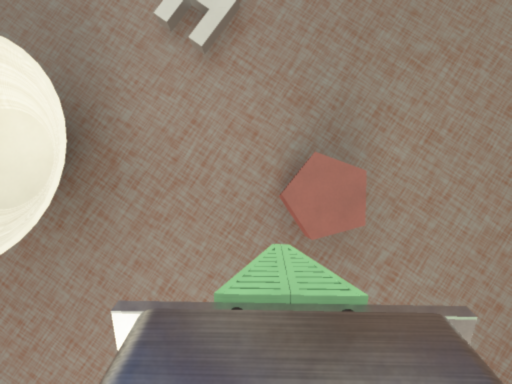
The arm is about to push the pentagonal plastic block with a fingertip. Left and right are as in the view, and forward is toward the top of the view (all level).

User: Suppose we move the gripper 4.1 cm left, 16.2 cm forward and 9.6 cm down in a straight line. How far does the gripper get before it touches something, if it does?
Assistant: About 14.5 cm
